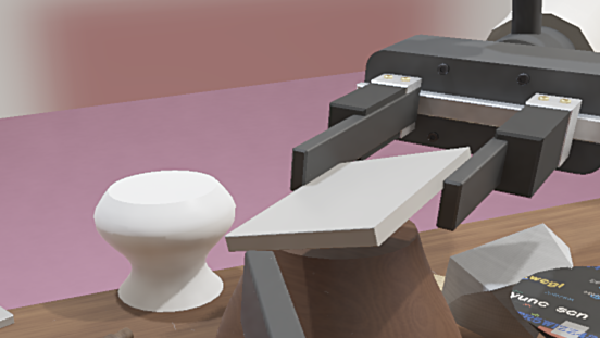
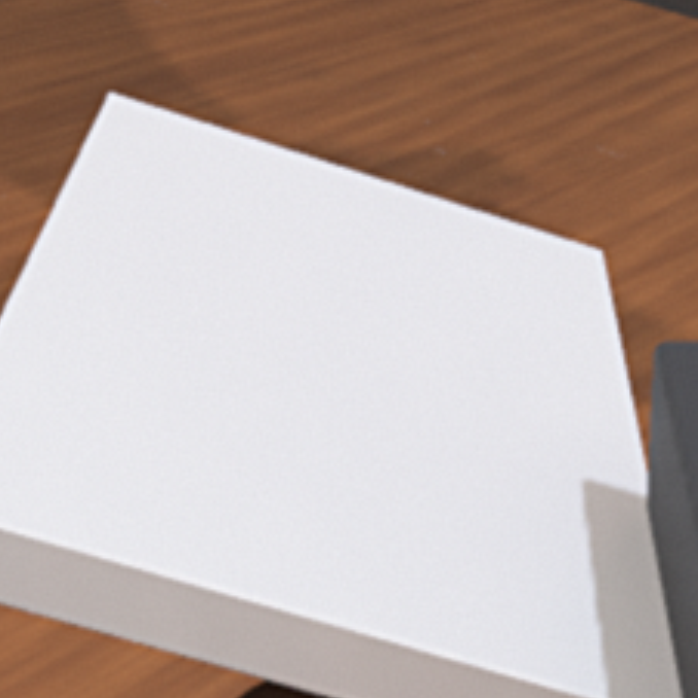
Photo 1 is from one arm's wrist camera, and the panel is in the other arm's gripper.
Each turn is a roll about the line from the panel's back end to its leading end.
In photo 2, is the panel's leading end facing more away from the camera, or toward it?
away
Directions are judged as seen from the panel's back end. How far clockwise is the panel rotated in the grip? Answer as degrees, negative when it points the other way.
19
